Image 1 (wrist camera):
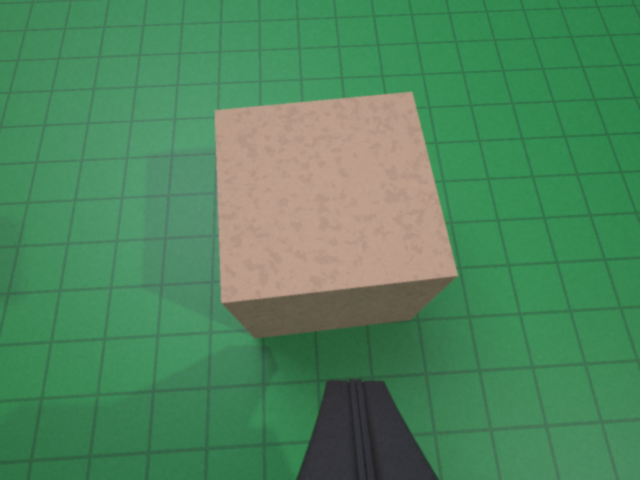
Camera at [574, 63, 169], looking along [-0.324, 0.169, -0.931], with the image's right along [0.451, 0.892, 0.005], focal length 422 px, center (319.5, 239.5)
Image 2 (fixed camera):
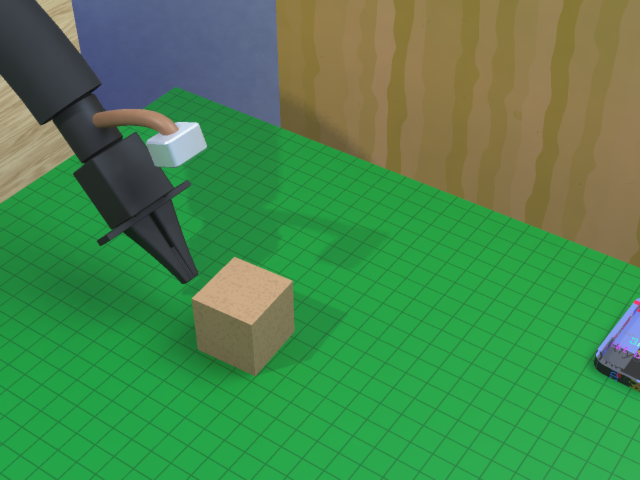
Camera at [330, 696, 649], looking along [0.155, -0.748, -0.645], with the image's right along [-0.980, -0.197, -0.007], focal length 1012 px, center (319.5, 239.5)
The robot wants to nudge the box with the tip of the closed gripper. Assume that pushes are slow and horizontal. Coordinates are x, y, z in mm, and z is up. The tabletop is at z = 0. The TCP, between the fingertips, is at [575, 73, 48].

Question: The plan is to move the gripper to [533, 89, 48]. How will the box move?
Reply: It slides along with almost no turn.

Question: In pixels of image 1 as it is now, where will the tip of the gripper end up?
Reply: [336, 238]

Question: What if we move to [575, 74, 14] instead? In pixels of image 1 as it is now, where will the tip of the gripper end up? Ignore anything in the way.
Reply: [348, 393]

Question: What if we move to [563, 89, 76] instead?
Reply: [398, 302]

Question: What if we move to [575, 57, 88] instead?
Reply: [294, 431]
